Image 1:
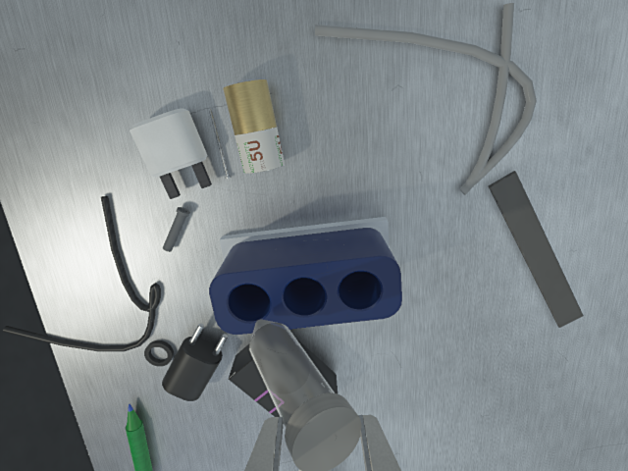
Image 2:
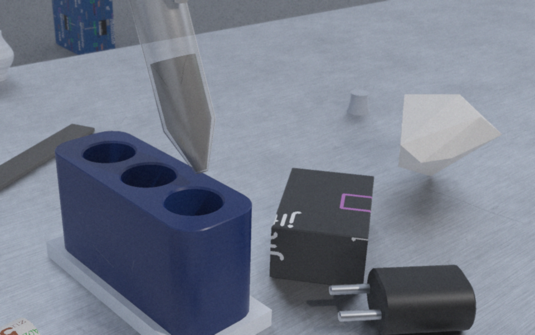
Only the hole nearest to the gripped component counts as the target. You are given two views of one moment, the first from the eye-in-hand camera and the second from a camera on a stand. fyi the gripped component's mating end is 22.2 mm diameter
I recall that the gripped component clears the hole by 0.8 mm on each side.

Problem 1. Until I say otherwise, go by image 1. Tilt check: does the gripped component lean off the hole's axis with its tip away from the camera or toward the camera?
away
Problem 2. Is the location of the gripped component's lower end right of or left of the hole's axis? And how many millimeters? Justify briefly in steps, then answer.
Tip at (260, 324), hole at (249, 303)
Gap along the axis ≈ 7.7 mm
Pushed straight in, it lands at (262, 316)
Its miss has a component of 16.2 px right
Scale that way ≈ 1.77 px/mm
Offset = 16.2 / 1.77 = 9.2 mm
=> right, 9.2 mm
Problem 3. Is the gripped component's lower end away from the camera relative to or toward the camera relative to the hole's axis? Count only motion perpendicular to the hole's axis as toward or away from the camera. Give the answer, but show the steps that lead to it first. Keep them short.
Image 1: tip at (260, 324), hole at (249, 303)
Image 2: tip at (201, 172), hole at (193, 200)
Let g be the gap along the axis, d the offset away from image 1's camera, and s the offset to the right in image 1
s ≈ 9.1 mm
In image 1 it looks 8.7 mm out along the axis: 0.51 g + 0.86 d - 0.04 s = 8.7
In image 2 it looks 11.6 mm out along the axis: 0.88 g + 0.11 d + 0.46 s = 11.6
Solving: g = 7.7 mm, d = 6.0 mm
=> away
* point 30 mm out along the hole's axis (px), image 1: (239, 334)
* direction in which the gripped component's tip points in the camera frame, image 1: [-0.40, -0.26, 0.88]
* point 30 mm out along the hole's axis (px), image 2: (192, 131)
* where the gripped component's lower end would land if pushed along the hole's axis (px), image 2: (201, 188)
